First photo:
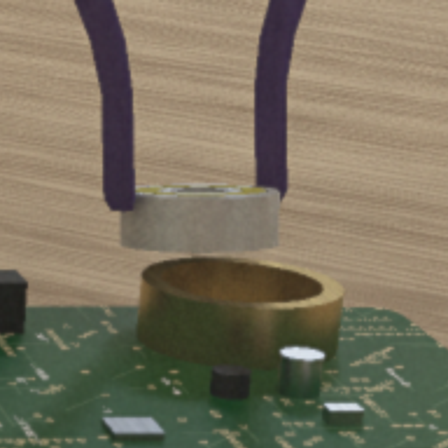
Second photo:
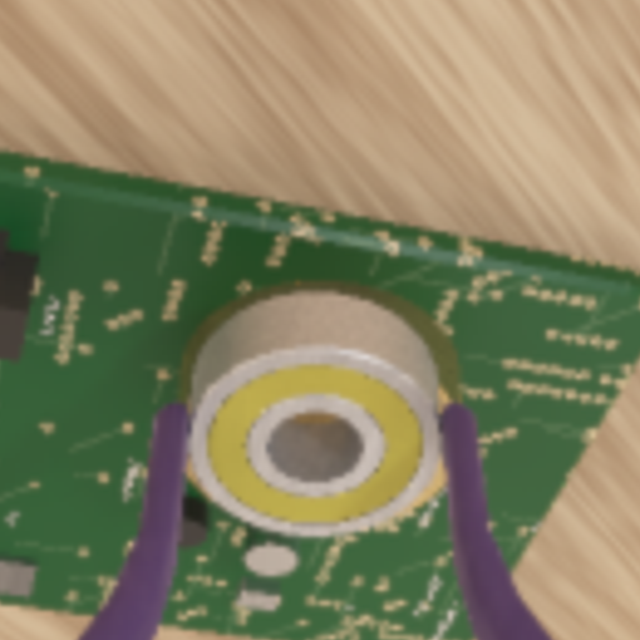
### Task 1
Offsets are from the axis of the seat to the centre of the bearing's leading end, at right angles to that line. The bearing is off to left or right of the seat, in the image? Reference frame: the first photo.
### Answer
Left
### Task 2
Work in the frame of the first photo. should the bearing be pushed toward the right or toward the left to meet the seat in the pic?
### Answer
toward the right
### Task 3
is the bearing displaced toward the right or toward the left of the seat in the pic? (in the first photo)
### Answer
toward the left
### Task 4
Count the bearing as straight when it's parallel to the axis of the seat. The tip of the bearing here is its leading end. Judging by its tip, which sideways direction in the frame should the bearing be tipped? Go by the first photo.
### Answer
Left
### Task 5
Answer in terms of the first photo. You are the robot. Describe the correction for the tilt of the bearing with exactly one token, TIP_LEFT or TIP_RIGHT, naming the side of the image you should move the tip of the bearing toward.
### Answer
TIP_LEFT
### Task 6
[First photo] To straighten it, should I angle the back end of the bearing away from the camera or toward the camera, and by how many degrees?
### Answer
Toward the camera, 8 degrees
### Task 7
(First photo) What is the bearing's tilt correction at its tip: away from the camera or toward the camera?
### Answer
The tip needs 8° away from the camera.
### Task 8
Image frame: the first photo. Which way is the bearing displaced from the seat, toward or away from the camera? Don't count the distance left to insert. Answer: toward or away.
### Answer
away
